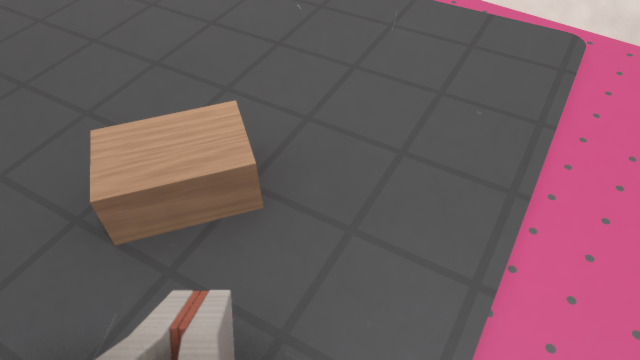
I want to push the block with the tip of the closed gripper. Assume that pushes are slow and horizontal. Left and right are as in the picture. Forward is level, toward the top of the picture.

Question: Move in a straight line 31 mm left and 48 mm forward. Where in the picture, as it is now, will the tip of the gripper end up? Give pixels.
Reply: [136, 197]

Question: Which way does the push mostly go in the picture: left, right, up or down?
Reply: up

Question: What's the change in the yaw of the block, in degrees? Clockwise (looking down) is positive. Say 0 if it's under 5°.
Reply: 28

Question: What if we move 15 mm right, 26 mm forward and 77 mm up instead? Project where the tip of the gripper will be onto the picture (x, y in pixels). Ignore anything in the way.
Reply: [220, 27]
